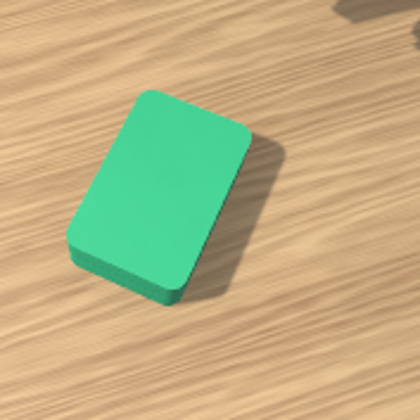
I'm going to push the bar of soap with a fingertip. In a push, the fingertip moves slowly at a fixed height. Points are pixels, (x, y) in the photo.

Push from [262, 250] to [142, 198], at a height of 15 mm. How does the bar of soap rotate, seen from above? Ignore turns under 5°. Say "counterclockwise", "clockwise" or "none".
clockwise
